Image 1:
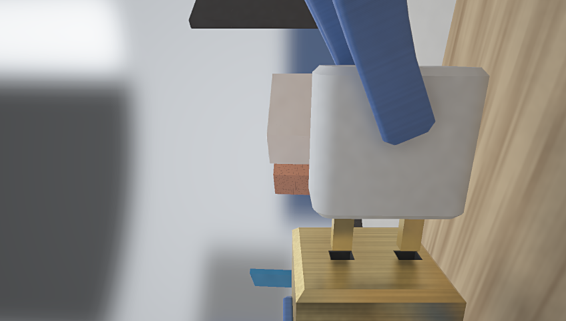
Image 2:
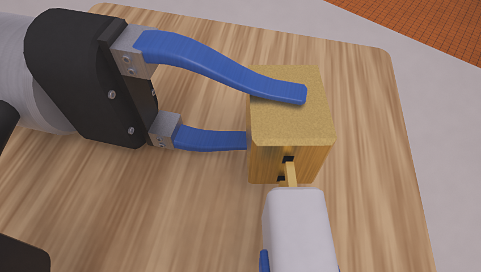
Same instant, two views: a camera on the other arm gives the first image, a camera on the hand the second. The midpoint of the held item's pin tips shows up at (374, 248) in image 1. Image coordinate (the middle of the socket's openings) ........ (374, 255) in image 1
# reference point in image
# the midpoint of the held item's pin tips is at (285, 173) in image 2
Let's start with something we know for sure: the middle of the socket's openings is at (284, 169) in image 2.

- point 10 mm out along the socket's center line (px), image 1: (377, 228)
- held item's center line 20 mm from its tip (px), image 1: (380, 192)
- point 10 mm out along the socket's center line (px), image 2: (286, 186)
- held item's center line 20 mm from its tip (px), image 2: (289, 210)
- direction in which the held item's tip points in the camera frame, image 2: [-0.01, -0.83, 0.56]
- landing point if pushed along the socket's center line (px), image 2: (284, 169)
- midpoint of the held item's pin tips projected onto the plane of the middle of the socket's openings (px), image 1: (373, 255)
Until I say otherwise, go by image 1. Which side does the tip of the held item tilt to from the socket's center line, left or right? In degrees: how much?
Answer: 0.4° left
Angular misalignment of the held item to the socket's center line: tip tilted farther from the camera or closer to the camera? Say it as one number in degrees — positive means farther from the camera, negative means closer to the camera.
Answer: 0.1
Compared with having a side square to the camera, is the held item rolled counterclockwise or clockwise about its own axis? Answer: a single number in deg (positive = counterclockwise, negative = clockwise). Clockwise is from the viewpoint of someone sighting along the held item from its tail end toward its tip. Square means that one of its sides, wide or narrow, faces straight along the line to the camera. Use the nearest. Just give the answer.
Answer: 18.2
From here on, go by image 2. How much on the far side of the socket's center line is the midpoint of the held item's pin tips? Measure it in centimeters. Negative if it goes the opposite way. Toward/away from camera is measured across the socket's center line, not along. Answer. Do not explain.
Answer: -0.03
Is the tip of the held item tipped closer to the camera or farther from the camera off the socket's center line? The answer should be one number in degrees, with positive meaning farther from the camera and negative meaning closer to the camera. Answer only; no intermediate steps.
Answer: -0.3
